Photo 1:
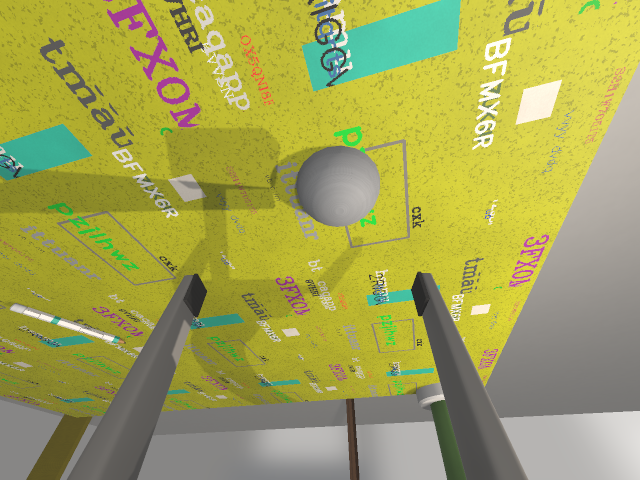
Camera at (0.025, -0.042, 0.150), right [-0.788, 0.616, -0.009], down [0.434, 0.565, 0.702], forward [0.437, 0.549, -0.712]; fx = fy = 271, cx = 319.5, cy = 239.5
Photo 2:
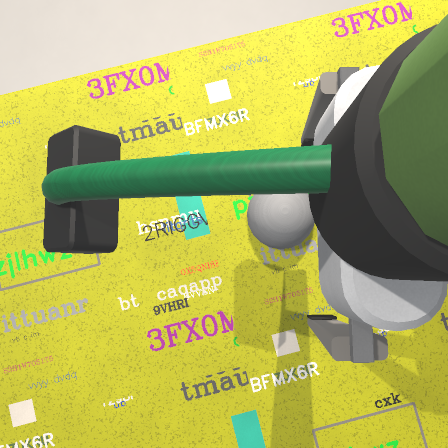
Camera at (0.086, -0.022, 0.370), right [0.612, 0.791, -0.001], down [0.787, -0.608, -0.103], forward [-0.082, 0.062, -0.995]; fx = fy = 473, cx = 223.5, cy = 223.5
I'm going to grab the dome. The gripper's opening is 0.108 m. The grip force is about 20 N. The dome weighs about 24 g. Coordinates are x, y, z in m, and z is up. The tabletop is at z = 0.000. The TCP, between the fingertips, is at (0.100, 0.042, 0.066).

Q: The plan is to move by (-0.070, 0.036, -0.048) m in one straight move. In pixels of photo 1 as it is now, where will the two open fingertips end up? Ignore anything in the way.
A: (348, 203) and (530, 200)

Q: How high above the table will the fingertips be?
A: 0.018 m

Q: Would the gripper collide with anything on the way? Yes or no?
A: Yes

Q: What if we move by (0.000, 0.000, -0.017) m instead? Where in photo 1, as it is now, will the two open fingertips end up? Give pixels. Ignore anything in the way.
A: (212, 257) and (406, 255)

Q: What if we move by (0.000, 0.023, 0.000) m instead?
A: (237, 301) and (431, 300)
